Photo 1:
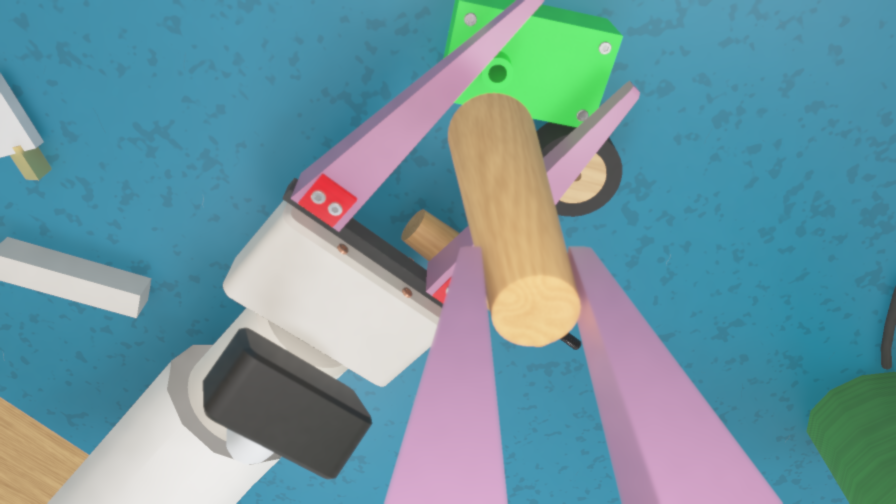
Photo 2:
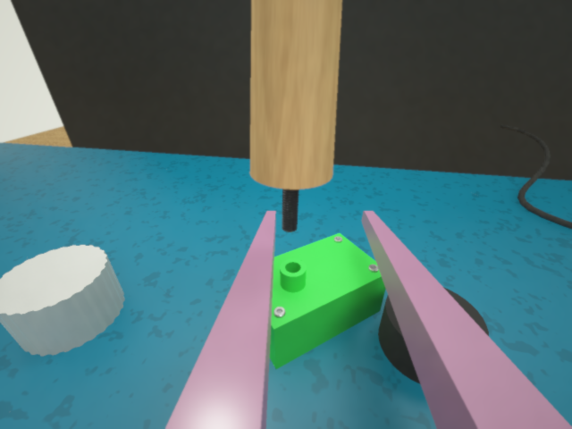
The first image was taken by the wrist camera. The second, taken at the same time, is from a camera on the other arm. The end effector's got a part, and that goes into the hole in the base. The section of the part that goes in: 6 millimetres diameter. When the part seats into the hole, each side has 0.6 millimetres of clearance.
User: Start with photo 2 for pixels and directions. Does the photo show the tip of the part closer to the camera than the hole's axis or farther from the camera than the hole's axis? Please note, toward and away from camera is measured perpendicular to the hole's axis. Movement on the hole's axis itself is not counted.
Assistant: closer
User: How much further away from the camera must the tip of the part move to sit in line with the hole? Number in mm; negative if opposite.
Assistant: 7
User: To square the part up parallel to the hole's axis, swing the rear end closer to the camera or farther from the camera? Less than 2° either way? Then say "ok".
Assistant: ok
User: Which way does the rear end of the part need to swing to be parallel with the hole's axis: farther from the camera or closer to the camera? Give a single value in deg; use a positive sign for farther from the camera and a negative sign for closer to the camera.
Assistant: -1
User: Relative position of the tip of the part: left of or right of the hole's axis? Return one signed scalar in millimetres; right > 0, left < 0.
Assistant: -1
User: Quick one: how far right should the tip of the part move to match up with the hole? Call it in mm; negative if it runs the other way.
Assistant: 1
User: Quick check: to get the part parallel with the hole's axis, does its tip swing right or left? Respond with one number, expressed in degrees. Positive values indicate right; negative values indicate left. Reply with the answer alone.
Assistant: 2
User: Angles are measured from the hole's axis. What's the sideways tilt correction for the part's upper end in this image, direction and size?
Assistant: Left, 2°
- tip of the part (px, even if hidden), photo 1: [484, 109]
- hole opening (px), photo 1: [497, 73]
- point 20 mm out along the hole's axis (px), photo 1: [501, 91]
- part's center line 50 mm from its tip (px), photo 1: [500, 172]
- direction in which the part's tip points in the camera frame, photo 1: [-0.04, -0.54, 0.84]
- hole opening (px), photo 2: [293, 267]
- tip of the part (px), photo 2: [289, 228]
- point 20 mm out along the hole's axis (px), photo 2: [293, 230]
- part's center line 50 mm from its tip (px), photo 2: [294, 81]
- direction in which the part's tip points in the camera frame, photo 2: [-0.02, 0.87, 0.50]
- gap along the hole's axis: 26 mm
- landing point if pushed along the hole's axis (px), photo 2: [289, 279]
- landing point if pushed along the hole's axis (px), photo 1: [481, 85]
